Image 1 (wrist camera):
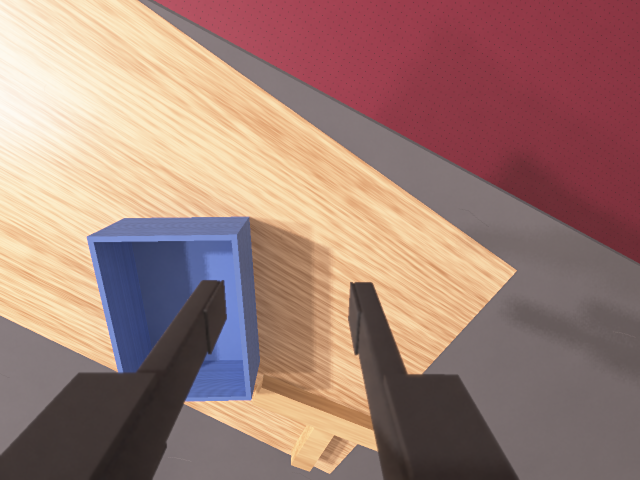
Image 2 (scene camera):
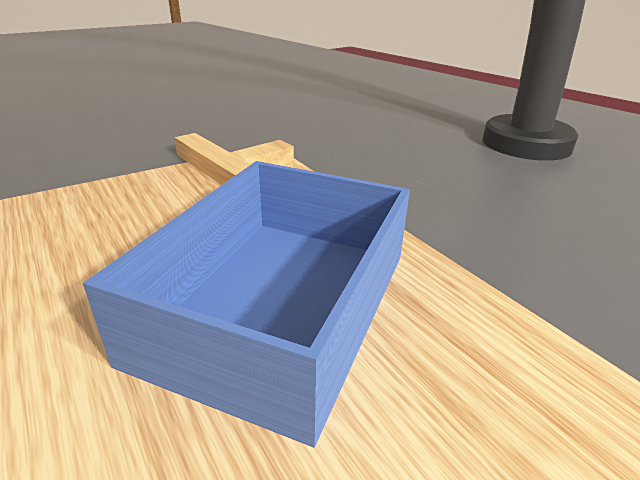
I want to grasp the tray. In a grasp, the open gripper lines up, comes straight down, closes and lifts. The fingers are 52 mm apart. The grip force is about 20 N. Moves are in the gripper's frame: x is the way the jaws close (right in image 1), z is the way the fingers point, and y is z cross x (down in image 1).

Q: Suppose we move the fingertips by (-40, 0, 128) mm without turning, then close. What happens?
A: A finger hits the tray on the way in.

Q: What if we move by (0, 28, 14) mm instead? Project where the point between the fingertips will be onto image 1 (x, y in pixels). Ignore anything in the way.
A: (289, 337)

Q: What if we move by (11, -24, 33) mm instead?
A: (313, 225)

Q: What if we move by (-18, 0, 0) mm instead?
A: (244, 299)

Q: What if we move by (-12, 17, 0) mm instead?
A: (259, 334)
